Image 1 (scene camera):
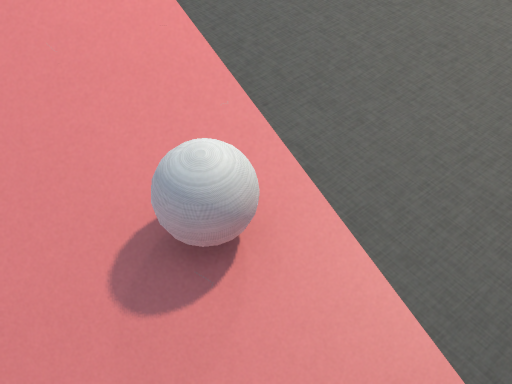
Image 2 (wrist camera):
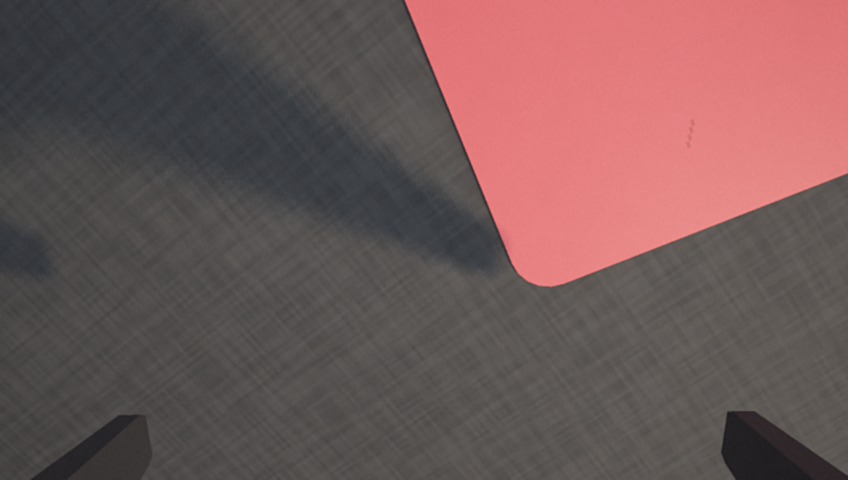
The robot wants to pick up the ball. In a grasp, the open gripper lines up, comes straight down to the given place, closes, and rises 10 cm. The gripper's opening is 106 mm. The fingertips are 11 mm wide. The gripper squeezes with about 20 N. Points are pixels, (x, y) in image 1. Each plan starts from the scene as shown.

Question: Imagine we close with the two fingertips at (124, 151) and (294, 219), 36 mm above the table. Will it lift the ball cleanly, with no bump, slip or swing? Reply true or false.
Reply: true

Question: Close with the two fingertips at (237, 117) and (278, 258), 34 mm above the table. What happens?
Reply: It slips out as the fingers close.

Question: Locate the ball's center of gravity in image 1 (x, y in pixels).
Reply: (205, 192)

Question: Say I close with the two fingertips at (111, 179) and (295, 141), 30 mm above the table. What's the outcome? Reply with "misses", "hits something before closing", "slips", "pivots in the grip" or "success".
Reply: slips

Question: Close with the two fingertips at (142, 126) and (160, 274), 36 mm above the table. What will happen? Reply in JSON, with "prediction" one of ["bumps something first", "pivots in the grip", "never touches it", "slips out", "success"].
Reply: {"prediction": "slips out"}

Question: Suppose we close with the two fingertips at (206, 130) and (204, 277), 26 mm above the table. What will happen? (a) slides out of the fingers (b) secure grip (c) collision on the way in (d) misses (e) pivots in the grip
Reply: b
